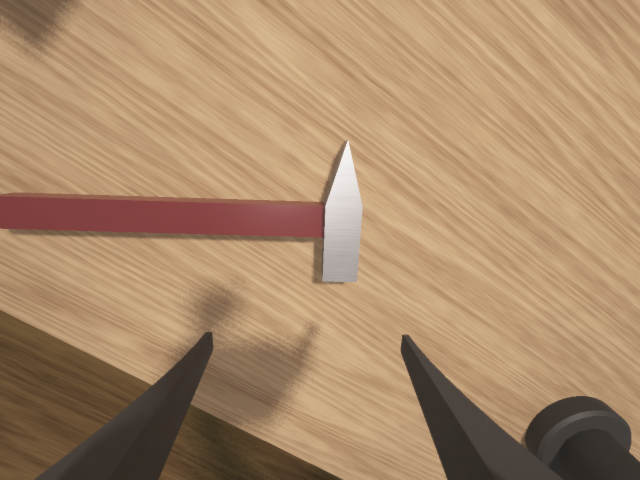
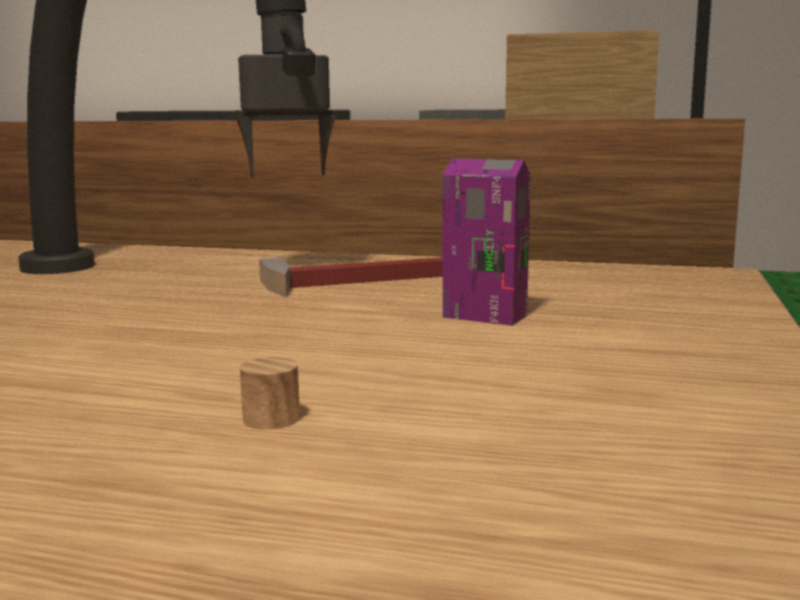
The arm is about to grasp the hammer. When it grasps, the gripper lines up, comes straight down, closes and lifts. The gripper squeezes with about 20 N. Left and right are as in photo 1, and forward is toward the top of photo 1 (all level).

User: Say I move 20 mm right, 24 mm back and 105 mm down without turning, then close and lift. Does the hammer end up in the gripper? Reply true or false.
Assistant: false

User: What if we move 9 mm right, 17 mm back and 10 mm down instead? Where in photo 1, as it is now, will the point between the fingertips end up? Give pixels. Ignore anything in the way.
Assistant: (327, 360)

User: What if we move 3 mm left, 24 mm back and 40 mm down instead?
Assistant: (304, 334)
